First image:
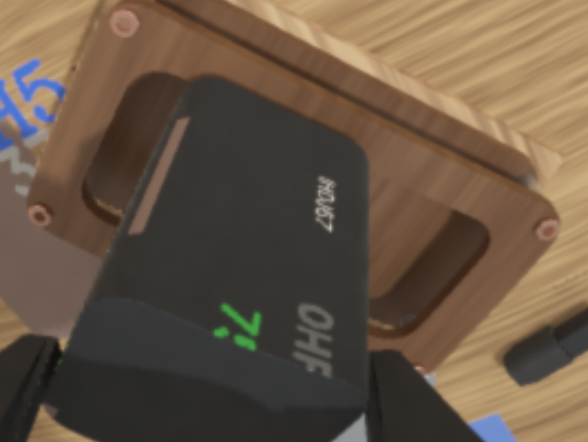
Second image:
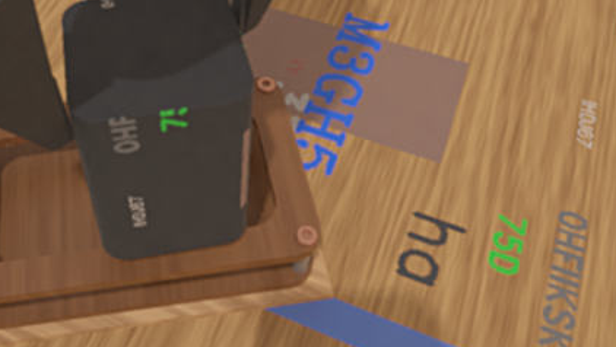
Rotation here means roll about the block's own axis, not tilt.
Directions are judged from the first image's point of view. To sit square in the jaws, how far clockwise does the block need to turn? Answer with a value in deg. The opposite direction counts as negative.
-27
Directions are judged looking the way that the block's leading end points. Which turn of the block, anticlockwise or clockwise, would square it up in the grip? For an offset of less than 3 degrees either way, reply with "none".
Anticlockwise
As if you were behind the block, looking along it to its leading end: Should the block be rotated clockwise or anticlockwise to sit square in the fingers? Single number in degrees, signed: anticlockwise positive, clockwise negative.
27
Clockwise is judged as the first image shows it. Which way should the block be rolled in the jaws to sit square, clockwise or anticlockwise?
Anticlockwise
